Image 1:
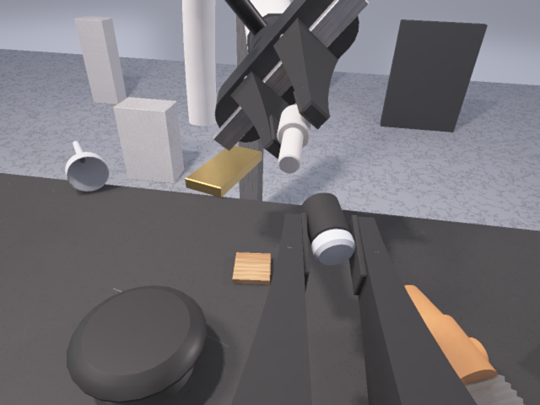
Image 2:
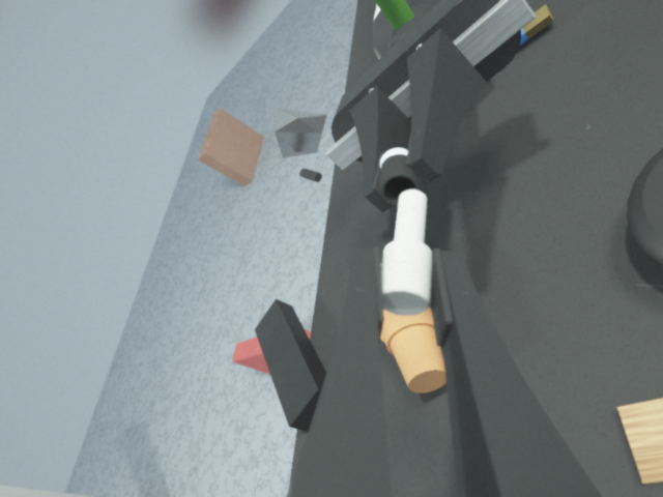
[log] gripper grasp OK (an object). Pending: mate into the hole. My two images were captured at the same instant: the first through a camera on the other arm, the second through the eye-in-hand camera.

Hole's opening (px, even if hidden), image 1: (319, 205)
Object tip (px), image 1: (289, 164)
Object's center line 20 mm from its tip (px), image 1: (292, 140)
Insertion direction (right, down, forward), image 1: [0.15, 0.72, -0.68]
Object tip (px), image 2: (413, 198)
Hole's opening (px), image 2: (399, 190)
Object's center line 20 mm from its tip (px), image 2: (408, 244)
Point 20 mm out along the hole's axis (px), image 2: (402, 218)
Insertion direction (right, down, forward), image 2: [0.07, -0.60, 0.79]
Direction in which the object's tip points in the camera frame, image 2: [0.17, -0.79, 0.58]
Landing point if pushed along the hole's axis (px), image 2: (409, 170)
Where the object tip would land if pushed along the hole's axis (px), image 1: (299, 200)
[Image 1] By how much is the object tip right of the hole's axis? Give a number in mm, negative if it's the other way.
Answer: -6.9
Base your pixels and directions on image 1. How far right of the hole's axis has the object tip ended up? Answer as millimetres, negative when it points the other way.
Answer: -6.9
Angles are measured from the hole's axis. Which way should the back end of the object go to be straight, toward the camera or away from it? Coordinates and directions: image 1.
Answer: Toward the camera, by 11°.
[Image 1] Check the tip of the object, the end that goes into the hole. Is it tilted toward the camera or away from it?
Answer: Toward the camera
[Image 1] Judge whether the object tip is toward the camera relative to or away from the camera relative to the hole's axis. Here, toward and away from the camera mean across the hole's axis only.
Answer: Toward
